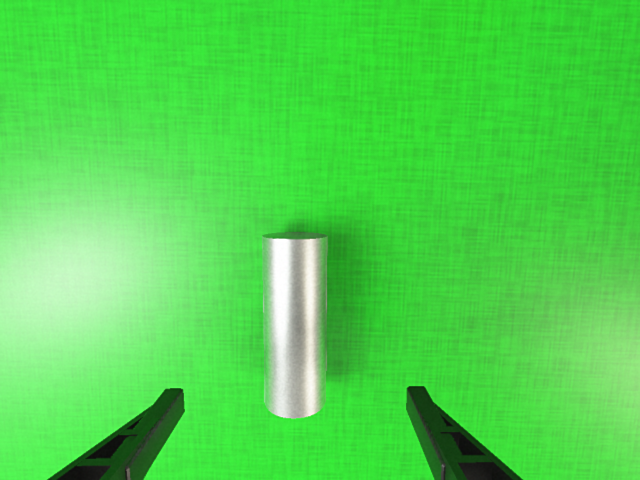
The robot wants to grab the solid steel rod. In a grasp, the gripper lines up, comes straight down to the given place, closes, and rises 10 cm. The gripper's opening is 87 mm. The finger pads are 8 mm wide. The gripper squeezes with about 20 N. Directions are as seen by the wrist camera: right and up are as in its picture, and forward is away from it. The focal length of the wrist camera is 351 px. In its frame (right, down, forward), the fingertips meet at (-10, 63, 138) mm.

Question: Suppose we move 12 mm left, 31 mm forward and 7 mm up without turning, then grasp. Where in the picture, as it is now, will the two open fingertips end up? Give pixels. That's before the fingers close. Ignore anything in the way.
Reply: (184, 356) and (365, 355)

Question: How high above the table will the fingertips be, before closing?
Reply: 7 mm

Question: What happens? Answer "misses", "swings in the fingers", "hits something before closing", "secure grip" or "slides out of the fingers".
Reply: secure grip
